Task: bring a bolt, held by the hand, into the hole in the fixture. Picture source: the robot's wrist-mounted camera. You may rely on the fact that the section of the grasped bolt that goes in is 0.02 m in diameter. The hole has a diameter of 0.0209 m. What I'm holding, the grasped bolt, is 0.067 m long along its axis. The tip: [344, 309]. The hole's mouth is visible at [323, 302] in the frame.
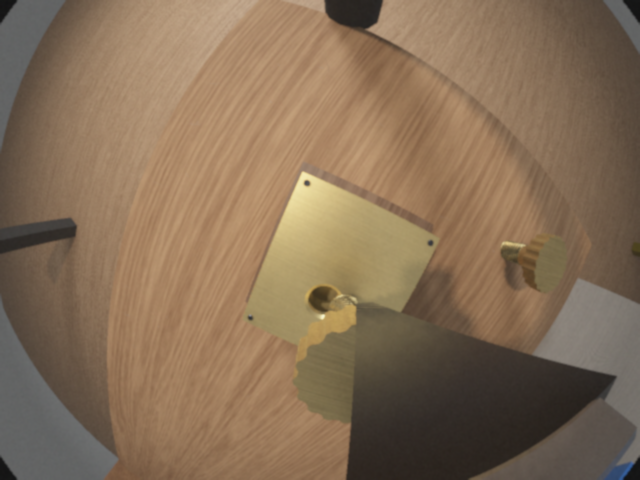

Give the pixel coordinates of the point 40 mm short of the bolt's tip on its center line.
[352, 343]
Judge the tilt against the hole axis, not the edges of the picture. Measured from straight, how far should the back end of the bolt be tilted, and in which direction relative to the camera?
2°, away from the camera
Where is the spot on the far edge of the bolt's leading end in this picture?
[344, 322]
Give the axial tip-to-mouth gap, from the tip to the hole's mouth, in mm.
10.2 mm
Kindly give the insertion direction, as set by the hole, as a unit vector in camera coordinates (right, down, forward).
[0.06, -0.16, 0.99]
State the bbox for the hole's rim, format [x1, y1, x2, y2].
[307, 286, 340, 316]
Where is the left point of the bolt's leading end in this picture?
[329, 309]
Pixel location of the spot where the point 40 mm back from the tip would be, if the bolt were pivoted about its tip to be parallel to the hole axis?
[347, 346]
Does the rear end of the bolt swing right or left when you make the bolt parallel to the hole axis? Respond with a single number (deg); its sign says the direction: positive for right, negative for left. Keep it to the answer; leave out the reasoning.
-3
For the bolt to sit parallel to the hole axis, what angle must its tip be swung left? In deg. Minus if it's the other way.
-3
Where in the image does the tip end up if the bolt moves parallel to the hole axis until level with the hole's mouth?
[343, 302]
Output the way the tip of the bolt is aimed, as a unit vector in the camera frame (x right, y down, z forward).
[0.00, -0.12, 0.99]
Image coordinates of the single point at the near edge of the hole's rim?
[323, 286]
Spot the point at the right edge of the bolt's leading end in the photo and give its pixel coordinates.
[359, 308]
